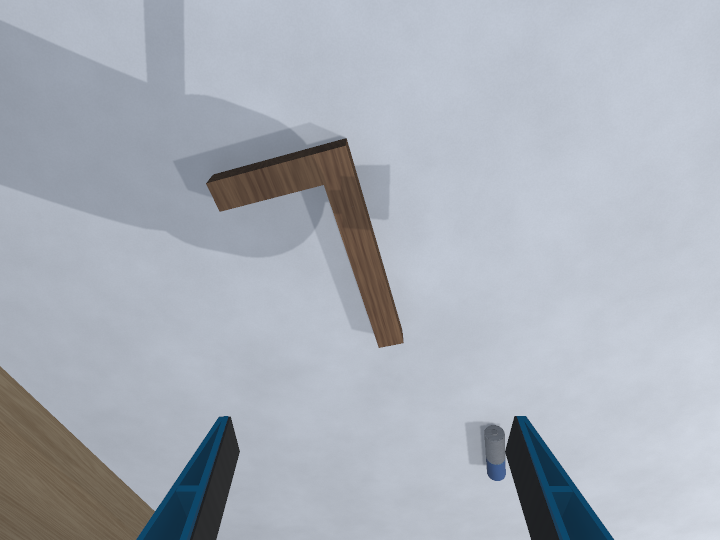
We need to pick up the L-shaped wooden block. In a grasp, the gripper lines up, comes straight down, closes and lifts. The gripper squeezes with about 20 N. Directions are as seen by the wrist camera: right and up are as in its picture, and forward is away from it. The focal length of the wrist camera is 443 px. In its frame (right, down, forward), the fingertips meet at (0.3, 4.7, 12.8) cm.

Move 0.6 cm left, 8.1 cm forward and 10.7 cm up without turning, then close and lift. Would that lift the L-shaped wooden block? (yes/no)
no

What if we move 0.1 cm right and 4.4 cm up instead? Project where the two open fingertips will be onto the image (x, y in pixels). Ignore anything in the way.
(238, 281) and (511, 279)

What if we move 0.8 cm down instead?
(235, 461) and (509, 461)

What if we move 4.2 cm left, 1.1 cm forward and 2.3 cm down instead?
(112, 492) and (362, 493)

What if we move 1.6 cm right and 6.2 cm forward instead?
(314, 380) and (498, 380)

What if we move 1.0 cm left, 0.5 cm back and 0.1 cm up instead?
(194, 438) and (479, 438)

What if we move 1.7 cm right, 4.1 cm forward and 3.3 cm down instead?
(310, 479) and (517, 479)
